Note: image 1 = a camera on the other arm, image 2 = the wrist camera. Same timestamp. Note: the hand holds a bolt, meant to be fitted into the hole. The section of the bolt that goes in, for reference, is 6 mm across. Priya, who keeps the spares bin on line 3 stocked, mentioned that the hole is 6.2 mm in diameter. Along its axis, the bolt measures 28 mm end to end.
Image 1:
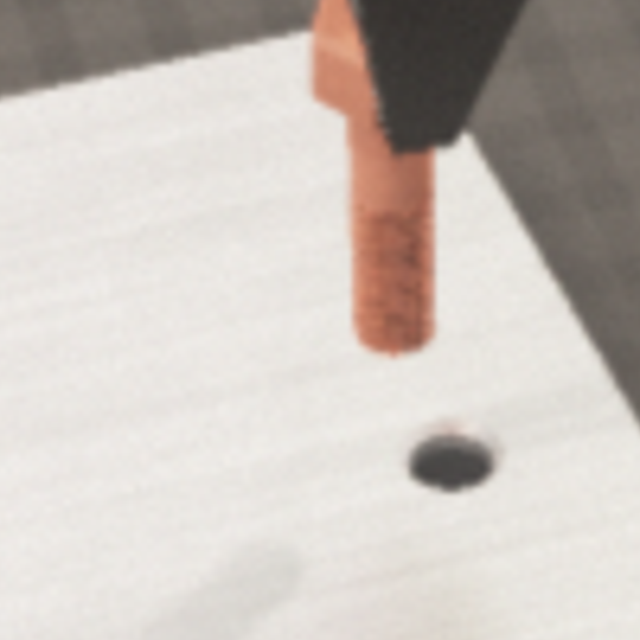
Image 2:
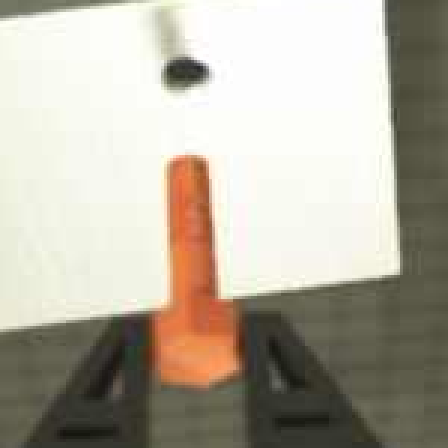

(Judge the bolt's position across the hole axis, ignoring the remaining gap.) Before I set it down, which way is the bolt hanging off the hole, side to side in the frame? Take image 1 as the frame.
Left
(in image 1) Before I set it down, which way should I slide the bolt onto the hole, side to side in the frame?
Right
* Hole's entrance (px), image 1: [450, 454]
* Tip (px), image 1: [395, 330]
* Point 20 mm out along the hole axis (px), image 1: [446, 237]
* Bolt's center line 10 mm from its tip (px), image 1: [392, 221]
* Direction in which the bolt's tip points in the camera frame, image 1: [0.04, 0.76, 0.65]
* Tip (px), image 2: [187, 167]
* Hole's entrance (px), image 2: [186, 77]
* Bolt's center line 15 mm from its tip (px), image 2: [193, 266]
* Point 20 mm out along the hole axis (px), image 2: [189, 197]
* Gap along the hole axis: 12 mm
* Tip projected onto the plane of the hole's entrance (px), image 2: [185, 97]
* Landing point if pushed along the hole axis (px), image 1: [398, 460]
